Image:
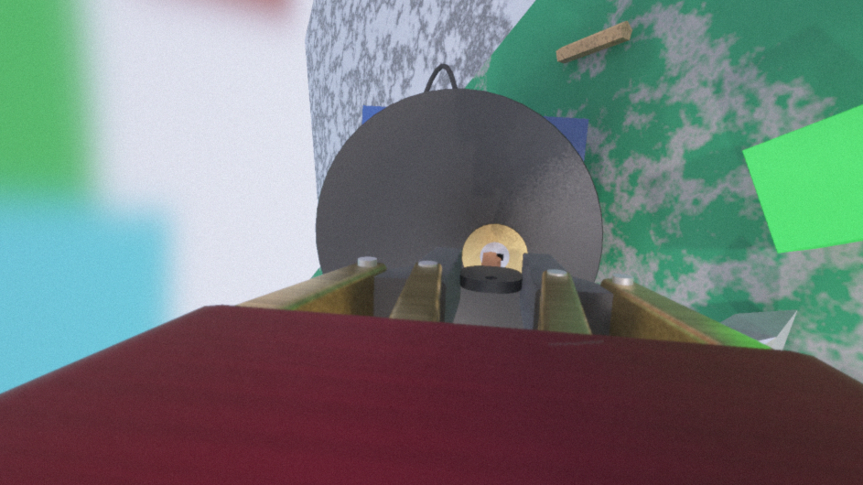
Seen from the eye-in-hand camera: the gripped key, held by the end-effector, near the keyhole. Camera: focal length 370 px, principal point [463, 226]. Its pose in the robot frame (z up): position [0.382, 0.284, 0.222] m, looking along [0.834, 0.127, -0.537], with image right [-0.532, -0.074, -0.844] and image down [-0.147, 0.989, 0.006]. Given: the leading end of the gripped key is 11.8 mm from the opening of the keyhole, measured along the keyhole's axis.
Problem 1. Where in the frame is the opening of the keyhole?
[494, 256]

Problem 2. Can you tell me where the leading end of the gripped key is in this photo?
[492, 254]

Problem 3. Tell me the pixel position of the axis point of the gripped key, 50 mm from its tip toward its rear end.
[490, 286]

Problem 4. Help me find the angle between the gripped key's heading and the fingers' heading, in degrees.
0°

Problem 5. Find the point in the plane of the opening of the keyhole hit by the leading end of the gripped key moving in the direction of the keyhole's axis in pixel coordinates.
[492, 250]

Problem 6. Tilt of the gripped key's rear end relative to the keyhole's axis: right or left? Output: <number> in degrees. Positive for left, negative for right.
0

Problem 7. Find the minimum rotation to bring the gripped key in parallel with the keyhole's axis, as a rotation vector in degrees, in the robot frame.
[0, 0, 0]

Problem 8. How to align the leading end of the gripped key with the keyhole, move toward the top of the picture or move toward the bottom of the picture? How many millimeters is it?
down, 3 mm

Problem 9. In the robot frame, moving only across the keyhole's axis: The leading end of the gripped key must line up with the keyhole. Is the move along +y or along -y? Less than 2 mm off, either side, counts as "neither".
+y

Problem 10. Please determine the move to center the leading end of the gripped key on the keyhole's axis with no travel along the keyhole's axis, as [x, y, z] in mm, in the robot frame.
[-0.8, 3.1, -1.0]
